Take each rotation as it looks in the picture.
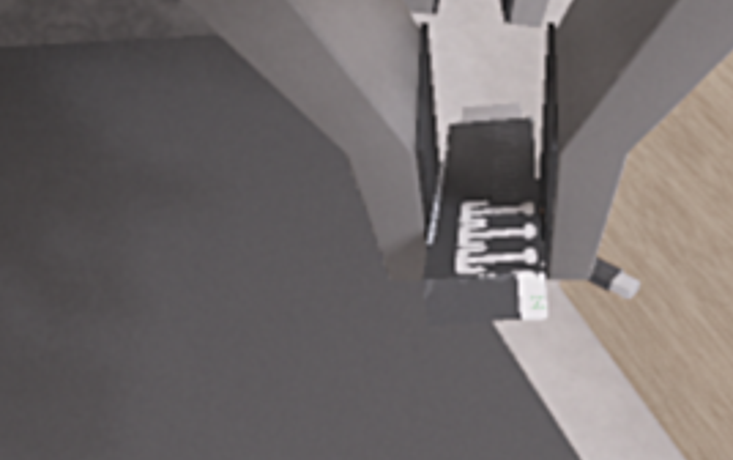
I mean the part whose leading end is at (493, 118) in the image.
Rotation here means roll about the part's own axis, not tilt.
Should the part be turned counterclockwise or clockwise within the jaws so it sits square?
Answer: Clockwise
